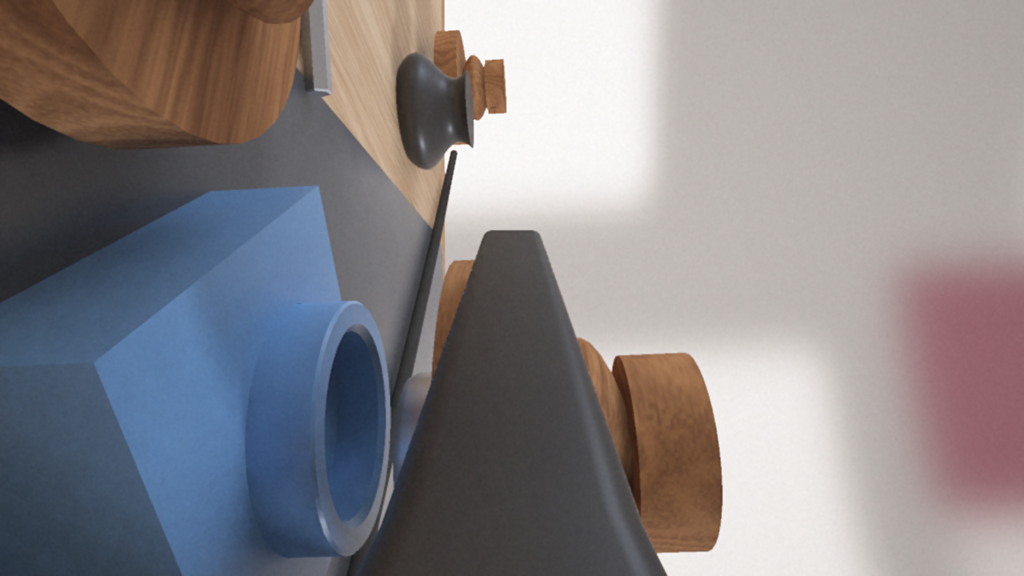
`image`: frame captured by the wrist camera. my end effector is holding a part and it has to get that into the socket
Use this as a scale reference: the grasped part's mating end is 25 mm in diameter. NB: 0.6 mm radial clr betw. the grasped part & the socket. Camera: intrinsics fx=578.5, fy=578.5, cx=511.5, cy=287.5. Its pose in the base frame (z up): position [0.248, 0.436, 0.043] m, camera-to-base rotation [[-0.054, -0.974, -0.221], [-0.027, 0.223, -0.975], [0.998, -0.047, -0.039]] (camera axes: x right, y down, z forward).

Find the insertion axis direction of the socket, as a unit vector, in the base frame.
[0.00, 0.00, -1.00]
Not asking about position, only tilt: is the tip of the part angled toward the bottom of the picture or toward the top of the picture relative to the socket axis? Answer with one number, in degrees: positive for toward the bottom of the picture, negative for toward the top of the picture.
0
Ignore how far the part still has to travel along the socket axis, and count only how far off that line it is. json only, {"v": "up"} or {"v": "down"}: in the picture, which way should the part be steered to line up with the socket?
{"v": "up"}
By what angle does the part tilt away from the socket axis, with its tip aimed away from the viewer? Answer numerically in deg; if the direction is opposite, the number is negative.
0
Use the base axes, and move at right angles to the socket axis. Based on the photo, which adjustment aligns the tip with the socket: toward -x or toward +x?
+x
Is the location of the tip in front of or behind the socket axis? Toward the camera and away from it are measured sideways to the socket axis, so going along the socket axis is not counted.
Behind
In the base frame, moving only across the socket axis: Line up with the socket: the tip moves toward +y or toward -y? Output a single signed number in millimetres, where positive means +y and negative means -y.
1.9
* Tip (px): (412, 457)
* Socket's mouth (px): (360, 422)
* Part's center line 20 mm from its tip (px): (547, 452)
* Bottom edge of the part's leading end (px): (412, 543)
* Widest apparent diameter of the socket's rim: 188 px
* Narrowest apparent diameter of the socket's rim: 57 px
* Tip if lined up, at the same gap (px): (405, 420)
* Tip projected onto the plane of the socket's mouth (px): (369, 459)
